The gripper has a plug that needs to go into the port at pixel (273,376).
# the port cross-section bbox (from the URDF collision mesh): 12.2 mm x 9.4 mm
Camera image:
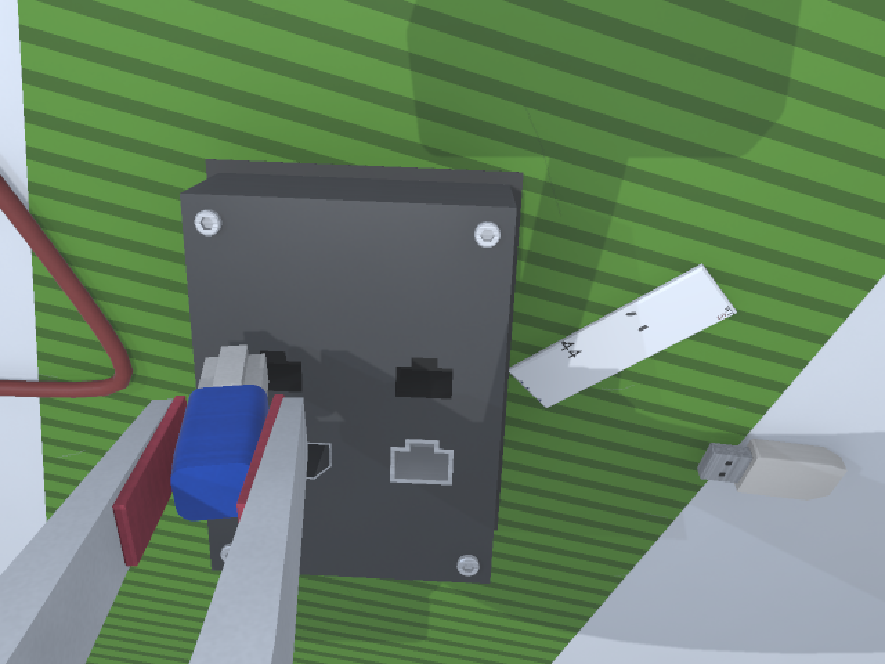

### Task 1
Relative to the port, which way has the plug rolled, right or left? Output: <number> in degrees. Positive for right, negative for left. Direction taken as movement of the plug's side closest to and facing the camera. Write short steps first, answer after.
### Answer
Across its tip, its midline runs from [207, 371] to [267, 367]
Matched to the port, that would run from [207, 370] to [267, 368]
So it's rolled about 2° left
Final answer: -2
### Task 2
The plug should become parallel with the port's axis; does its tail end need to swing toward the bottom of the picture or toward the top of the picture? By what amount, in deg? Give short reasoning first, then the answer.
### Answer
Tip at [237, 369]
30 mm back along its center line: [221, 460]
If it were straight, that would be at [187, 441]
The difference has a component of 20.6 px toward the bottom of the picture
At about 5.37 px/mm, that's 20.6 / 5.37 = 3.8 mm
Its tail end leans asin(3.8 / 30) = 7° that way, so its tip points toward the top of the picture
Final answer: Up, 7°
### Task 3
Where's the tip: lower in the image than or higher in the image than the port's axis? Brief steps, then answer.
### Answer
Tip at [237, 369], port at [273, 376]
Gap along the axis ≈ 10.5 mm
Pushed straight in, it lands at [251, 349]
Its miss has a component of 26.4 px toward the top of the picture
Scale that way ≈ 4.31 px/mm
Offset = 26.4 / 4.31 = 6.1 mm
Final answer: Higher
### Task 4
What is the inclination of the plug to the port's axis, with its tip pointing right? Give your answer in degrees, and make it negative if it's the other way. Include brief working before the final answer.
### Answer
Tip at [237, 369]
30 mm back along its center line: [221, 460]
If it were straight, that would be at [187, 441]
The difference has a component of 31.0 px right
At about 5.99 px/mm, that's 31.0 / 5.99 = 5.2 mm
Its tail end leans asin(5.2 / 30) = 10° that way, so its tip points left
Final answer: -10
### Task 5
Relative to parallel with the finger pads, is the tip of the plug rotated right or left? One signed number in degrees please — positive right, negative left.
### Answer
-7
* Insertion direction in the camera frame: [0.03, -0.35, 0.94]
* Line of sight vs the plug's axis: 31°
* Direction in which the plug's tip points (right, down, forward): [-0.14, -0.47, 0.87]
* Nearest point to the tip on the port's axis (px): [261, 397]
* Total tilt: 12°
